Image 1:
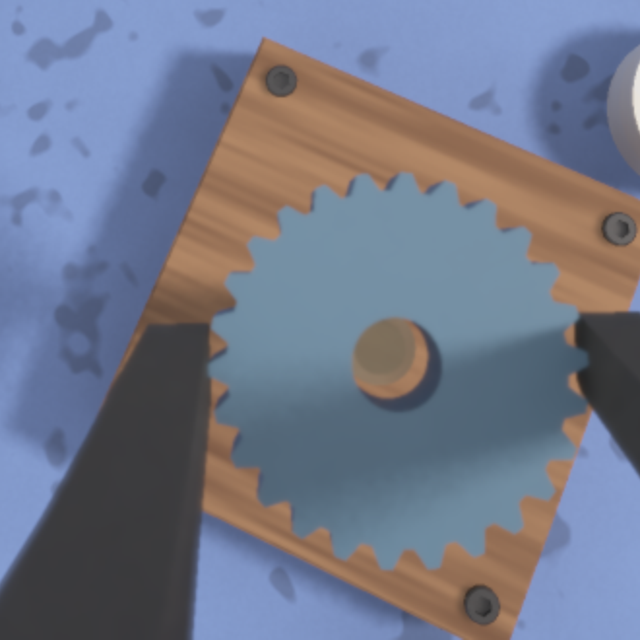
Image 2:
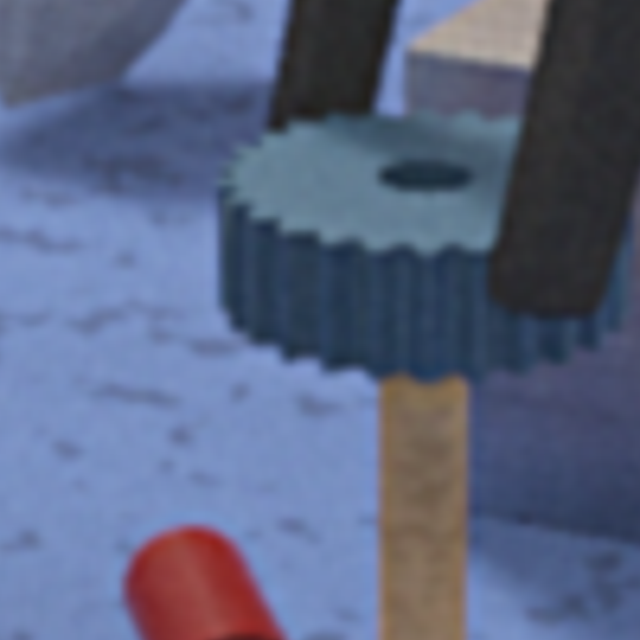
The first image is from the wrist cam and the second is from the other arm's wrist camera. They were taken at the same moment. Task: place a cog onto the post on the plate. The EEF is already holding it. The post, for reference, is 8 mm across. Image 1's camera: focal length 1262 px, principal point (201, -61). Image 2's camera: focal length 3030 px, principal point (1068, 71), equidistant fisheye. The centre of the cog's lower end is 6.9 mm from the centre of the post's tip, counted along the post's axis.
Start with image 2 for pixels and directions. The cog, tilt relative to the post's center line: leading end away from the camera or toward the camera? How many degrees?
0 degrees
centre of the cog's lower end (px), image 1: (385, 354)
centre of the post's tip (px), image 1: (379, 347)
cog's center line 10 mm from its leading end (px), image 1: (395, 363)
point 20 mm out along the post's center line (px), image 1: (397, 364)
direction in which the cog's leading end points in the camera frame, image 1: [0.05, 0.24, 0.97]
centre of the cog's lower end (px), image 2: (424, 302)
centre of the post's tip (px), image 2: (422, 377)
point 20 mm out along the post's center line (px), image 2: (424, 157)
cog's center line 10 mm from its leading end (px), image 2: (425, 192)
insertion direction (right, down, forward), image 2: [-0.08, 0.95, 0.29]
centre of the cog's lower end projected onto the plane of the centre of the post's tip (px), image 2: (424, 376)
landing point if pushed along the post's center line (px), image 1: (380, 349)
